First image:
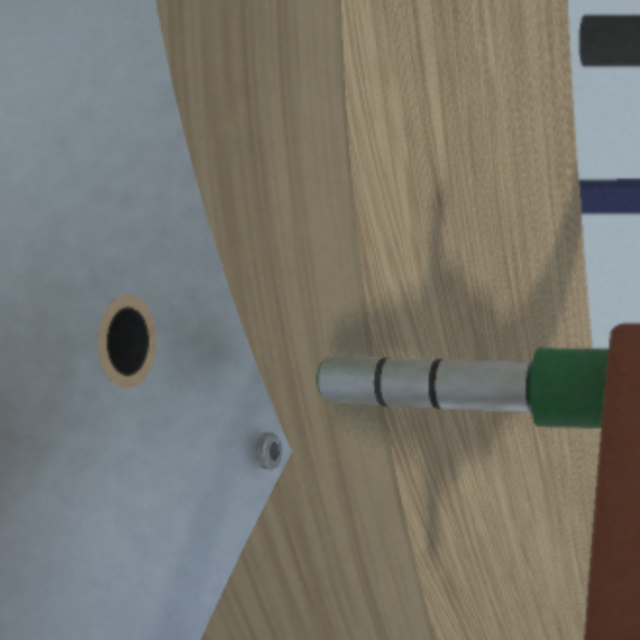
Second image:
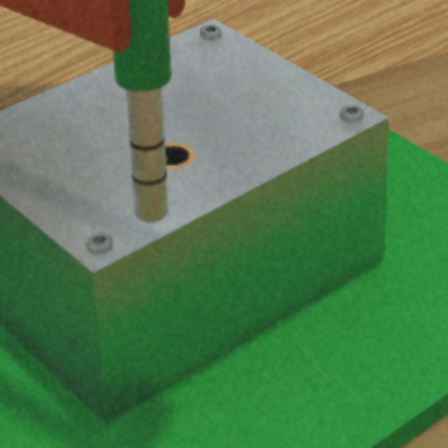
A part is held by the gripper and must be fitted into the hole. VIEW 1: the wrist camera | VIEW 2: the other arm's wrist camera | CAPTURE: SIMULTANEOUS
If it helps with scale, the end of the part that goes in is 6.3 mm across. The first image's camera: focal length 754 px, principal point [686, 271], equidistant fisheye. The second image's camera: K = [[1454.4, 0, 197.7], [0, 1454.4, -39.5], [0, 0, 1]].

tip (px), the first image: [323, 378]
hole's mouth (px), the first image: [128, 341]
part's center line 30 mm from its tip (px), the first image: [538, 387]
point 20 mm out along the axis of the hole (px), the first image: [283, 350]
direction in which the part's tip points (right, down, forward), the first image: [-1.00, 0.00, 0.00]
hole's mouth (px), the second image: [172, 155]
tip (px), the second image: [151, 215]
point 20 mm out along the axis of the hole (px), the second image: [168, 72]
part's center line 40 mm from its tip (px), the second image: [140, 26]
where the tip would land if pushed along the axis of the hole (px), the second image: [153, 251]
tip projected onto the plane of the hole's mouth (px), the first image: [272, 375]
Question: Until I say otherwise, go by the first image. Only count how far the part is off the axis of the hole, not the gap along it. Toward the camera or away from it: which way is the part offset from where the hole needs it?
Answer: Away
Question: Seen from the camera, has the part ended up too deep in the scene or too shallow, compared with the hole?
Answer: Too deep
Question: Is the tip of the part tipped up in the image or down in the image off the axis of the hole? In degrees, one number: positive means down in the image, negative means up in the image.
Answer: 0.0
